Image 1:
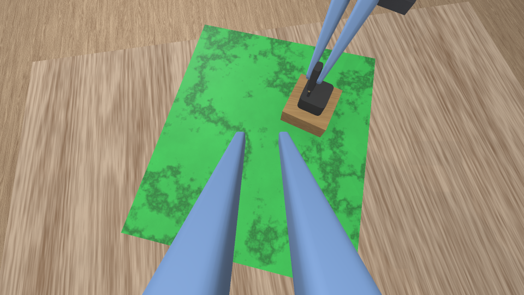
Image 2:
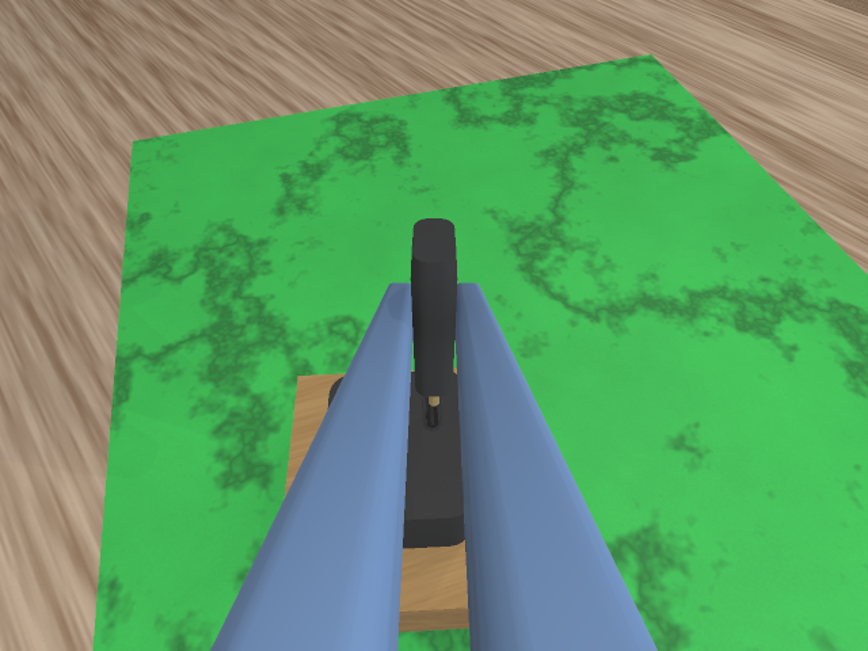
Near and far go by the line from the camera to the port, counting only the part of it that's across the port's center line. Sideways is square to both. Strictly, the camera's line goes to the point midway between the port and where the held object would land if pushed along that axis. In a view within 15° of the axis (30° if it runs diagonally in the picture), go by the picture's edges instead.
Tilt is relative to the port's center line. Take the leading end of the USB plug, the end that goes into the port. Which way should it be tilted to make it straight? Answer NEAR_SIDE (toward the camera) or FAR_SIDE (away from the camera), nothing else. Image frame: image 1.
NEAR_SIDE
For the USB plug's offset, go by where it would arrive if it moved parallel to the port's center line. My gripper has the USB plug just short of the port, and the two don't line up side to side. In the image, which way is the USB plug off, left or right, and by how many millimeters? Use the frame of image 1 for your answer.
Left, 0.7 mm
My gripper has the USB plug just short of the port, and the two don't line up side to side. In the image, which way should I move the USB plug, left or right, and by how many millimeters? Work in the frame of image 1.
Right, 0.7 mm
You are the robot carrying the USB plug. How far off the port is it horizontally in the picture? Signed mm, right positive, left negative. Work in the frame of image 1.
-0.7 mm
